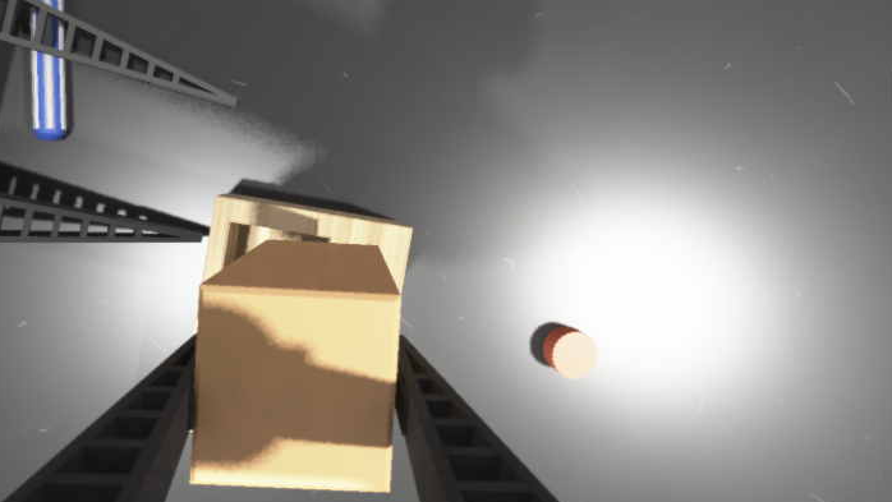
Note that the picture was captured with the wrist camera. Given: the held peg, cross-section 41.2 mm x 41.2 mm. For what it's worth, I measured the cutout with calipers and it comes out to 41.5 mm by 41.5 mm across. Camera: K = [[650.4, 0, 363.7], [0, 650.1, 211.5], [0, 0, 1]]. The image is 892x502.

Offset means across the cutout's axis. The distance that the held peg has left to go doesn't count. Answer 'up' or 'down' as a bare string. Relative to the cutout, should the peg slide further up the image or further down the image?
up
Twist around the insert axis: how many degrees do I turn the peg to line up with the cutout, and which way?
6.4°, clockwise
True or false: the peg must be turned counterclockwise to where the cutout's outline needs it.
False
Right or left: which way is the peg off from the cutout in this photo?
It's off to the right.
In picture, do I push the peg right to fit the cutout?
No
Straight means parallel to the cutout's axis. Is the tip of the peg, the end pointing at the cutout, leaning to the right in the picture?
Yes
